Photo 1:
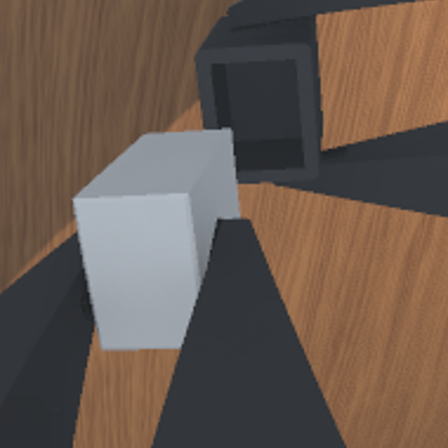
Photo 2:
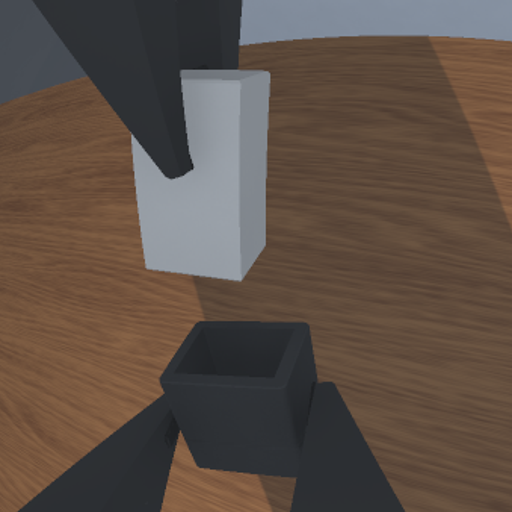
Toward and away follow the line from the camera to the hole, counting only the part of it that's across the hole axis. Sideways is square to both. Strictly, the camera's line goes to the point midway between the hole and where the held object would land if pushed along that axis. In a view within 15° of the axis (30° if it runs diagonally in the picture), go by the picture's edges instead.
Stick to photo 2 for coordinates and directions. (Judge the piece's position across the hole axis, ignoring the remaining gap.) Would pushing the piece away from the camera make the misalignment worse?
Yes
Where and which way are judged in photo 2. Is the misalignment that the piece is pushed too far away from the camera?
Yes
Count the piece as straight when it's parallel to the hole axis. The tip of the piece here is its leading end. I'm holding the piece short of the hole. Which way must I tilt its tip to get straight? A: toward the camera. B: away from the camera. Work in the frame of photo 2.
A
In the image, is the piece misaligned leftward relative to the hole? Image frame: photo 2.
Yes
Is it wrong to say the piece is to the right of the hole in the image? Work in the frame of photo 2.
Yes
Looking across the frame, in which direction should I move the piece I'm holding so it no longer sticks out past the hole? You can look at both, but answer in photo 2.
To the right.
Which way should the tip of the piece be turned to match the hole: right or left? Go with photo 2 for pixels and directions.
Right
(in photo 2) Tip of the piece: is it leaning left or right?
Left.
